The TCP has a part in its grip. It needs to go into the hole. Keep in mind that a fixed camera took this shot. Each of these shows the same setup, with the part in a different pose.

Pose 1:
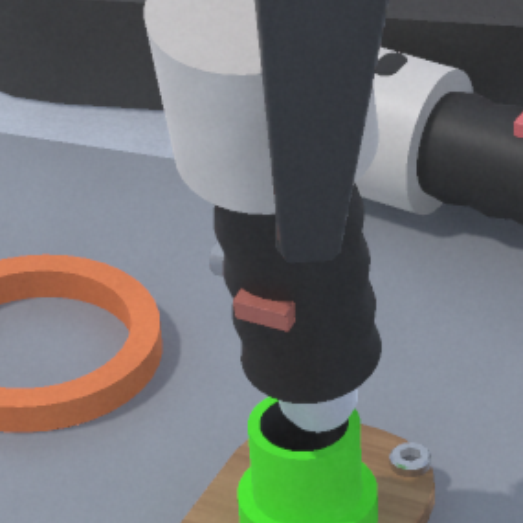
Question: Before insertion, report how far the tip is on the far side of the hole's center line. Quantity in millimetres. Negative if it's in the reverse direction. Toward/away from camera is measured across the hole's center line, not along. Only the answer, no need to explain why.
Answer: 0

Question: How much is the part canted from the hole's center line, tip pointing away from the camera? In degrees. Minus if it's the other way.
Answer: 9
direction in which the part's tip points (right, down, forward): [0.05, 0.58, 0.81]

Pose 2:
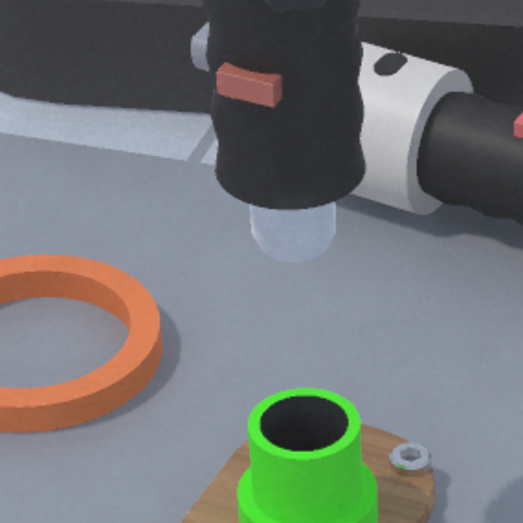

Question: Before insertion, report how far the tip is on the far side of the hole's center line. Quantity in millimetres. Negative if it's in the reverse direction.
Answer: 0

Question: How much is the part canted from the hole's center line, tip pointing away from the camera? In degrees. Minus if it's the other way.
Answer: 0
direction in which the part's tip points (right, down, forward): [-0.02, 0.70, 0.71]

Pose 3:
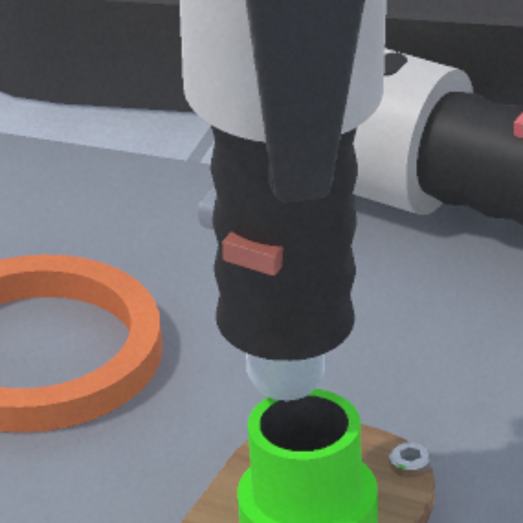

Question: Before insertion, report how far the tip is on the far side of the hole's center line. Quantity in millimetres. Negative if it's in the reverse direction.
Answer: 6

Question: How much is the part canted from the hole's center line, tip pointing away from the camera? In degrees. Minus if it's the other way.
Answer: 2
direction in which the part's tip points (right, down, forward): [-0.07, 0.68, 0.73]

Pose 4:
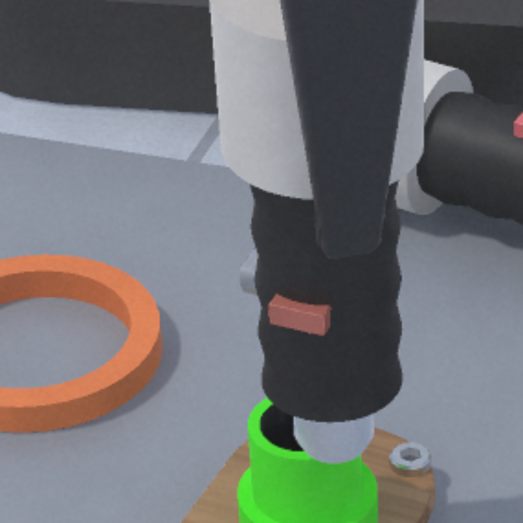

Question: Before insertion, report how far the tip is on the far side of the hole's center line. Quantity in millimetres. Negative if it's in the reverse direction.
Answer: -4

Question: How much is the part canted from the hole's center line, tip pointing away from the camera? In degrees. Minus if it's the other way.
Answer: 0
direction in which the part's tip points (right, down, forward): [-0.02, 0.70, 0.71]

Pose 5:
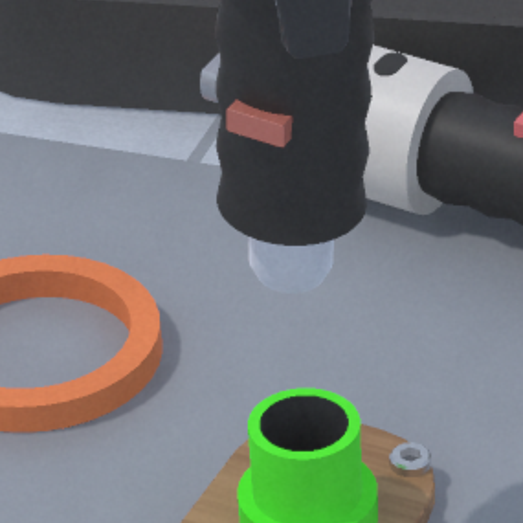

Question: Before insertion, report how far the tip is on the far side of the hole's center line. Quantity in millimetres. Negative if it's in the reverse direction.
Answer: -1

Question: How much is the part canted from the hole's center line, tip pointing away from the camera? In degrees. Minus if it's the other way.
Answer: 2
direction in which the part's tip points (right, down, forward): [-0.08, 0.68, 0.73]

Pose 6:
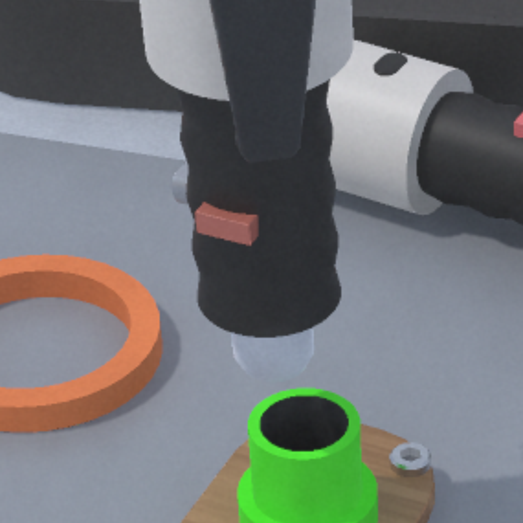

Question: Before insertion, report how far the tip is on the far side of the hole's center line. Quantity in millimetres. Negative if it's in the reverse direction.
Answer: -1

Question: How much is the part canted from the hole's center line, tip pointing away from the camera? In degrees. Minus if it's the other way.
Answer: 0
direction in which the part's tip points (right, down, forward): [-0.01, 0.70, 0.71]

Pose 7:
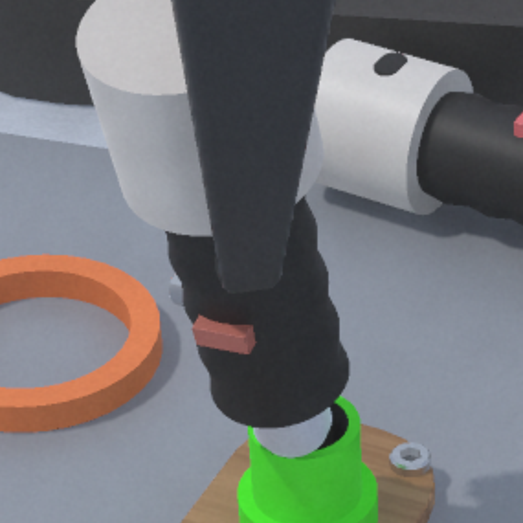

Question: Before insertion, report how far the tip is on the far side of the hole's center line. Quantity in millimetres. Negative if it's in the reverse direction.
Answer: -3

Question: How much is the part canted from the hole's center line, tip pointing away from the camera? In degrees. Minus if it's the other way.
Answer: 7
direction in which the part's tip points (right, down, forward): [0.11, 0.60, 0.79]
